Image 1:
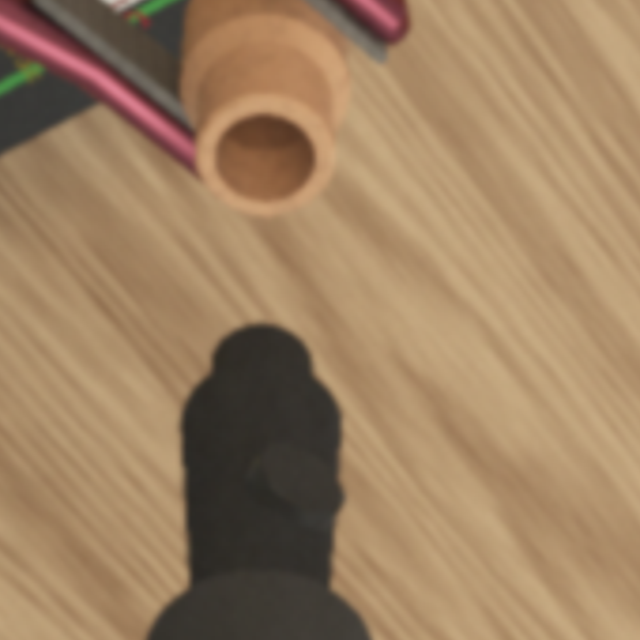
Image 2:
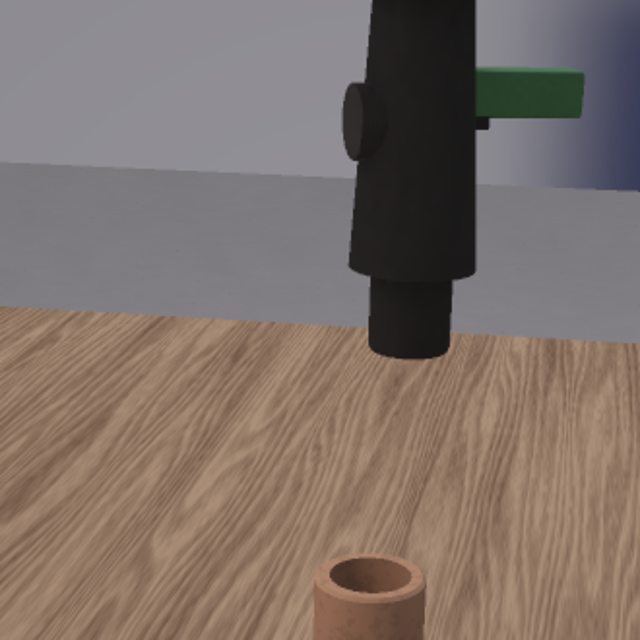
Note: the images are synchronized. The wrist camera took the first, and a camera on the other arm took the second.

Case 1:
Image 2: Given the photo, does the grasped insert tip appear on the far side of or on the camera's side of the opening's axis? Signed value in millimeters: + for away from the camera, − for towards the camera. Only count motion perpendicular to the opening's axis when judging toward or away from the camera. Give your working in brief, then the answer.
Image 2: leading end at [408, 348], opening at [370, 574]
Image 1: leading end at [261, 363], opening at [264, 158]
Let g be the gap along the axis, d the offset away from image 2's camera, and s the offset to the right in image 2
s ≈ 3.0 mm
In image 2 it looks 23.2 mm out along the axis: 0.9 g + 0.43 d = 23.2
In image 1 it looks -0.1 mm across the axis (right is positive): 0.7 d - 0.72 s = -0.1
Solving: g = 24.4 mm, d = 2.9 mm
Answer: 2.9
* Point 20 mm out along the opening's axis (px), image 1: [264, 289]
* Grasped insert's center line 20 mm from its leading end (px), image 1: [260, 518]
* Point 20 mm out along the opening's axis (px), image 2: [377, 396]
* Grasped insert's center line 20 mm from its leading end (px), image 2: [417, 149]
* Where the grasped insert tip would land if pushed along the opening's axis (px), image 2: [398, 564]
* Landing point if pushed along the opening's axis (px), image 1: [263, 200]

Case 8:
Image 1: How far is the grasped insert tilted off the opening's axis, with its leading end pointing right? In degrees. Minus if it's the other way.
0
